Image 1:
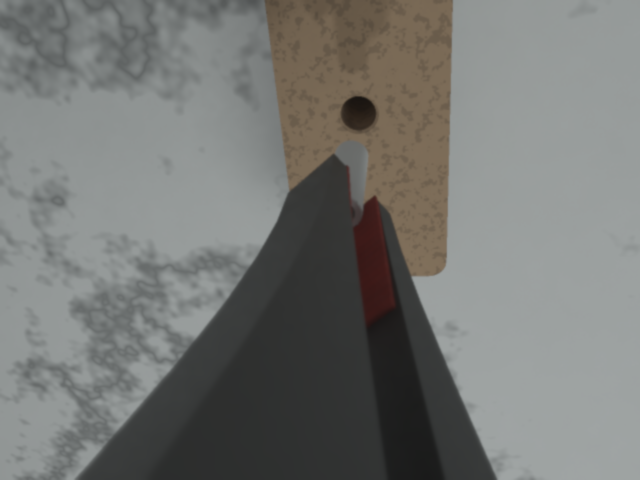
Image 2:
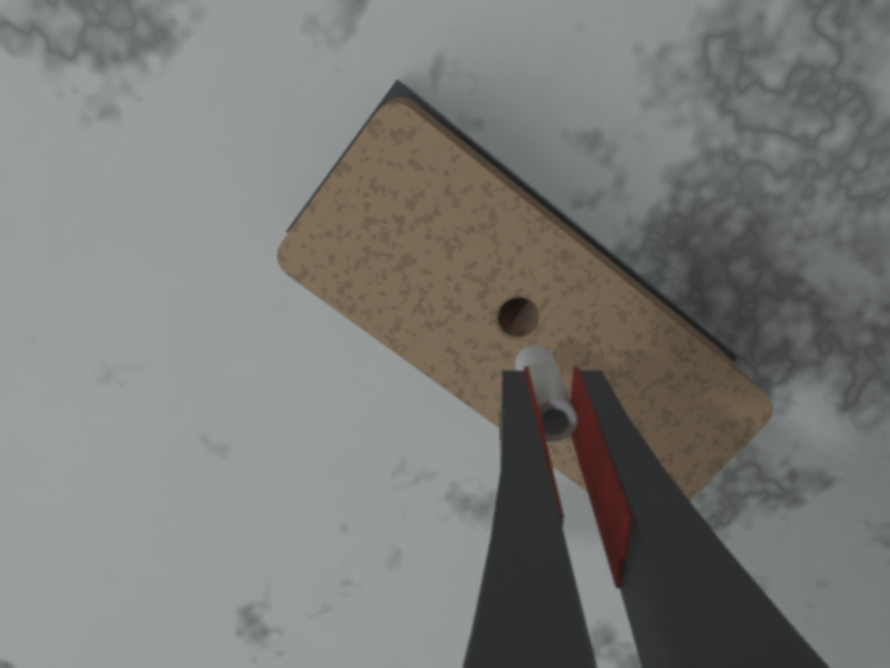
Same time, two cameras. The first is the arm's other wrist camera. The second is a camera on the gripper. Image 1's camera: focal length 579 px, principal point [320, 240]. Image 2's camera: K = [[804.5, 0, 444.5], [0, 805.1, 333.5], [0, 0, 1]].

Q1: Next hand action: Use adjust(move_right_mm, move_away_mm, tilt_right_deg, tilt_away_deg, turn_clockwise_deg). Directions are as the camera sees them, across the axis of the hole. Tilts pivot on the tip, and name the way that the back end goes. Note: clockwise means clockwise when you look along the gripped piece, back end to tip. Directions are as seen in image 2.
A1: adjust(0.1, -0.2, 0, 0, 0)
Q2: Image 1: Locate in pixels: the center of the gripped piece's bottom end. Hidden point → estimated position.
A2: [351, 156]
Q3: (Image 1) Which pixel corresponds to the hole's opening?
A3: [358, 114]
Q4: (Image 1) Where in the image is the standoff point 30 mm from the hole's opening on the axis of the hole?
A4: [349, 165]
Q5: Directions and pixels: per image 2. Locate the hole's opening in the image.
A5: [518, 318]
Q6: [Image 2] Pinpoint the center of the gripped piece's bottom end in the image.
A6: [534, 364]
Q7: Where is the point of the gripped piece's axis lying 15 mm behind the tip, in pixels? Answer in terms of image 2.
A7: [546, 398]
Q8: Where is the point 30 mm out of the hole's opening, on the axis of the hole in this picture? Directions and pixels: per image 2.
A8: [537, 371]
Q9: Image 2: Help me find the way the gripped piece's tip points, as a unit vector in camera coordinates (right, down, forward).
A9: [-0.01, -0.32, 0.95]
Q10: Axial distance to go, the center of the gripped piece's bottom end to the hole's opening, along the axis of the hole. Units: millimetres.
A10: 25.8 mm
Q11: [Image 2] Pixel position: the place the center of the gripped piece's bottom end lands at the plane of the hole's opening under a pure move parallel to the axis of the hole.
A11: [518, 319]
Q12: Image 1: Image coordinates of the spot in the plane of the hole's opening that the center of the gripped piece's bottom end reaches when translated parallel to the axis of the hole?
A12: [358, 113]
